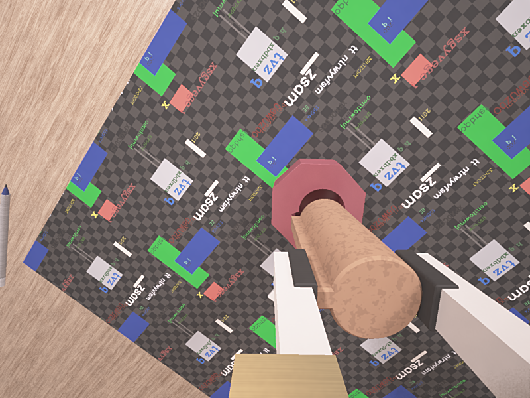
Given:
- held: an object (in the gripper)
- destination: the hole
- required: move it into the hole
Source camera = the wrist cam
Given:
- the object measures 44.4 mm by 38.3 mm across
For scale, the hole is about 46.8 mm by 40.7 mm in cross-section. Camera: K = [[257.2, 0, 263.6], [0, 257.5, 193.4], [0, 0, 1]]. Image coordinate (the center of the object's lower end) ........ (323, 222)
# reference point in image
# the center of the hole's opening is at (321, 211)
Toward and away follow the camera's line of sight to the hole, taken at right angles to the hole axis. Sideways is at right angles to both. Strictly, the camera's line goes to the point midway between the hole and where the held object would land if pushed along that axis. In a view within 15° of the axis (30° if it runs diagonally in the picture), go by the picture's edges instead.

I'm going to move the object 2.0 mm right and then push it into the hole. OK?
Not yet. Tilt the object's rear end 6° left, pivoting on its tip. Turn it 21° counterclockwise, as seen from its rear end. Then make that move, and guide it straight in.
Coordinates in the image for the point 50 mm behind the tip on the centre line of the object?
(340, 248)
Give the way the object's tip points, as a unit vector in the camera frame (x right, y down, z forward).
[0.01, -0.21, 0.98]
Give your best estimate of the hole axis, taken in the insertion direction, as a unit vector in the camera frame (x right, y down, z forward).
[0.10, -0.26, 0.96]
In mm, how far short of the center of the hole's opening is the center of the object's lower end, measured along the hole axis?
Unclear at this size: roughly 11 to 36 mm. A closer look would help.
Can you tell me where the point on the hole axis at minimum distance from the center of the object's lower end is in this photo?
(325, 221)
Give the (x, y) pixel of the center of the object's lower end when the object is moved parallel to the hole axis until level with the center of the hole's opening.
(319, 211)
